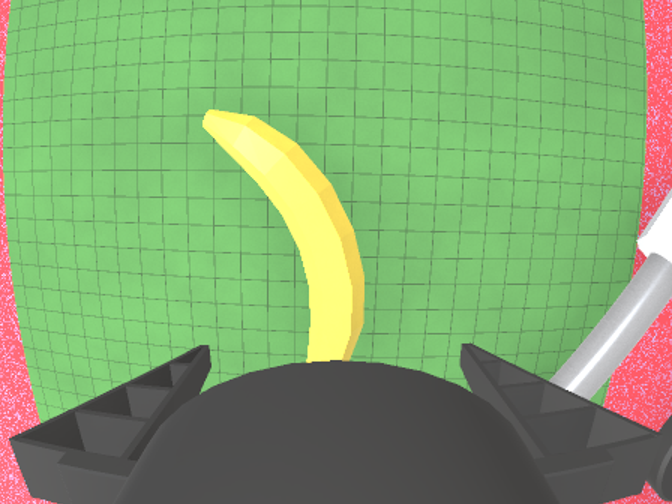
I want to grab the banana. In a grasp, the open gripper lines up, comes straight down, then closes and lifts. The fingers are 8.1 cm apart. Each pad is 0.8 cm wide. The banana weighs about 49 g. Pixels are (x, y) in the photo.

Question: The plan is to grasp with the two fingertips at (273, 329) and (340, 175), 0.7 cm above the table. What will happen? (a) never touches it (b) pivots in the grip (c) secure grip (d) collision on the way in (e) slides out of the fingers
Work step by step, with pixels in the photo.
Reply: Way in: clear.
The fingers overlap it by 1.6 cm from their tips.
Width at the pads: 4.1 cm
Once gripped, the pads press on it about 10° from head-on.
Weight: about 49 g
Center of mass: (309, 245), 0.8 cm horizontally from the middle of where it's gripped
The pads can hold that.
Answer: c
